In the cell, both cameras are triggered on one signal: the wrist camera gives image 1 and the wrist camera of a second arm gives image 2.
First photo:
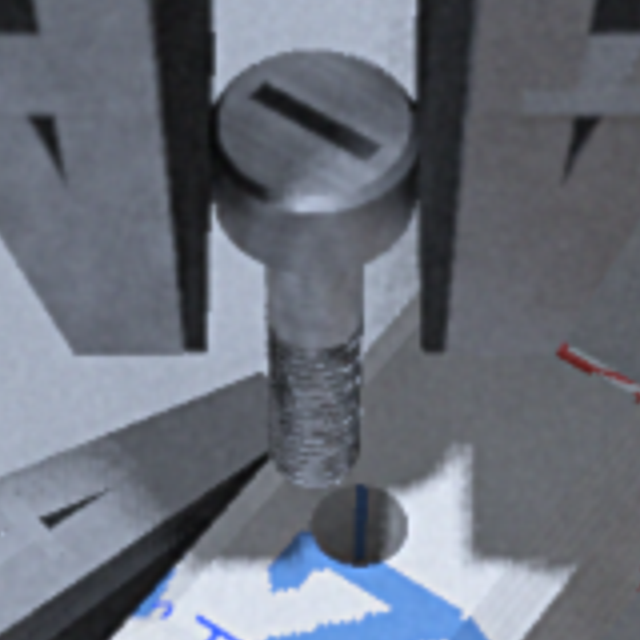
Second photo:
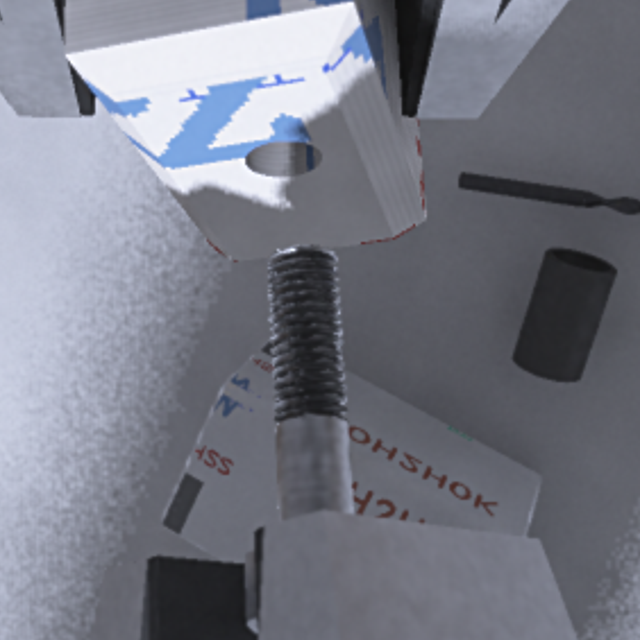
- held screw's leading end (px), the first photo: (314, 451)
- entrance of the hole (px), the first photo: (359, 525)
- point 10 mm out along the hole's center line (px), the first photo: (363, 397)
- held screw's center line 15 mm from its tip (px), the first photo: (314, 220)
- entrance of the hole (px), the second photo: (283, 159)
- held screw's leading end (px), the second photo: (302, 257)
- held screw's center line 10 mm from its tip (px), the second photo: (311, 431)
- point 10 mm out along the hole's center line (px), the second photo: (291, 318)
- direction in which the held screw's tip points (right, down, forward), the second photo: [-0.04, -0.95, 0.31]
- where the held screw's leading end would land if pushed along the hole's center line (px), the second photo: (296, 141)
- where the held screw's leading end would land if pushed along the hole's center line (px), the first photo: (314, 541)
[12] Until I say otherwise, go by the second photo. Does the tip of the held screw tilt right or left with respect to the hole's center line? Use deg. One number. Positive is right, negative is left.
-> 0.0
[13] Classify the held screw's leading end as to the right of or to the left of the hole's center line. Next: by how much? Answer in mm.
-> 0.8 mm right
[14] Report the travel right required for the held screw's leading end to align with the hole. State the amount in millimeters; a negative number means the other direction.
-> -0.8
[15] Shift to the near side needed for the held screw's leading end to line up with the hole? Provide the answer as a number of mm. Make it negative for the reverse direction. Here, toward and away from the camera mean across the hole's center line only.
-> -2.1
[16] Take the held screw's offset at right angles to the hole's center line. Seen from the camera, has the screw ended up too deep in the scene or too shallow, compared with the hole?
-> Too shallow
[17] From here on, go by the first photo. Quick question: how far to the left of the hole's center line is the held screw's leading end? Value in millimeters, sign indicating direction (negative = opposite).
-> 2.1
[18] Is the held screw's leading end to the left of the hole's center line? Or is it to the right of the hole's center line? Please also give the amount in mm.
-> 2.1 mm left
